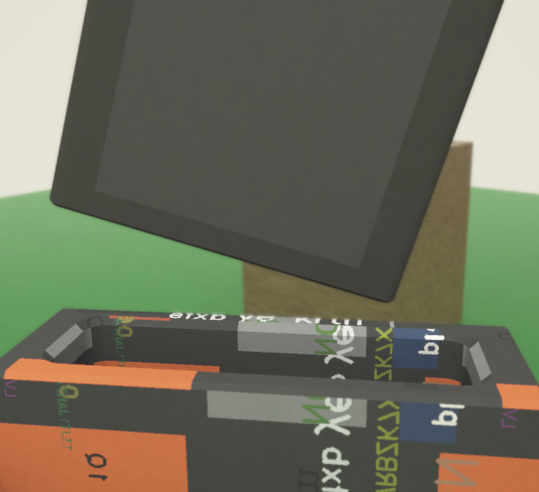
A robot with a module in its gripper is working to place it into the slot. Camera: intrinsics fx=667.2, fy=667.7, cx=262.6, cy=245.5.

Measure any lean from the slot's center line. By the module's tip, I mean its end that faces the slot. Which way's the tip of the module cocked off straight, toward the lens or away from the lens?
Away

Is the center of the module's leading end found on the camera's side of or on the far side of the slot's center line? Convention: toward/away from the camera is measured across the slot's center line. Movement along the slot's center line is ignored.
Far side

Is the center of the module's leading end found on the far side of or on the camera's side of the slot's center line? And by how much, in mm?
22 mm to the far side

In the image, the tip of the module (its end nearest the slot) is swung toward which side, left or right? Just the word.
left

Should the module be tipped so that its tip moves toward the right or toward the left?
Its tip should move toward the right.

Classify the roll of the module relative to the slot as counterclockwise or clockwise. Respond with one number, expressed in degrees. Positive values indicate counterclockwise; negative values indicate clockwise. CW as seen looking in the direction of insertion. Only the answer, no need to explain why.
4

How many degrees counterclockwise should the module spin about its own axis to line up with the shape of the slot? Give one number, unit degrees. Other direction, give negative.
-4

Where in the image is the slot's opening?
(263, 345)

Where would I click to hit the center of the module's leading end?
(225, 243)

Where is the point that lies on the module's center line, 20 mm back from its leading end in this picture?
(254, 139)

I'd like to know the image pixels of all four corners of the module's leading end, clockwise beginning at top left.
(49, 204), (78, 187), (382, 277), (390, 305)

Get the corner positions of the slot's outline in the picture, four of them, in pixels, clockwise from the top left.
(43, 359), (90, 317), (466, 333), (485, 382)

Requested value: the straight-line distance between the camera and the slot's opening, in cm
10.8 cm

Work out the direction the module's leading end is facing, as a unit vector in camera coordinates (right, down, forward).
[-0.27, 0.92, 0.29]

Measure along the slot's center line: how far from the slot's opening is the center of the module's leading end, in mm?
12 mm

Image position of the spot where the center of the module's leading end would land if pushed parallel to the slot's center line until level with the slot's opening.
(227, 301)

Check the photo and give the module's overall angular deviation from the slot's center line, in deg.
17
